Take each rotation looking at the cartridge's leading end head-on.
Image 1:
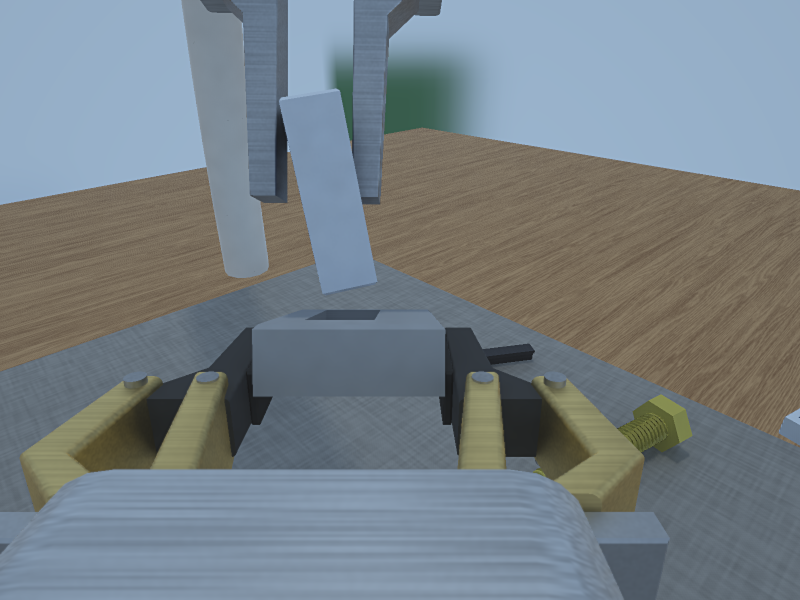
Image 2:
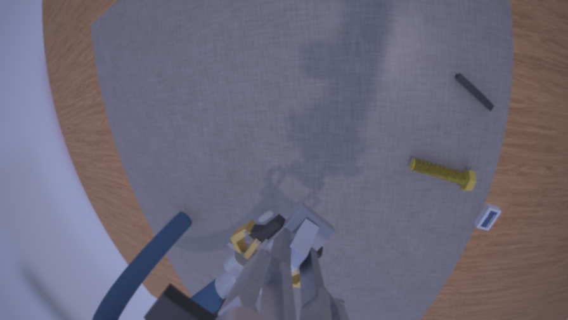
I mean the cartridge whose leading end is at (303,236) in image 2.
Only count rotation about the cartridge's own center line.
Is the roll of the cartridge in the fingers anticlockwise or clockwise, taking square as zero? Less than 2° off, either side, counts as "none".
clockwise
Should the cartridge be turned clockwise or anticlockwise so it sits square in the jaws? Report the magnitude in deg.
anticlockwise, 11°
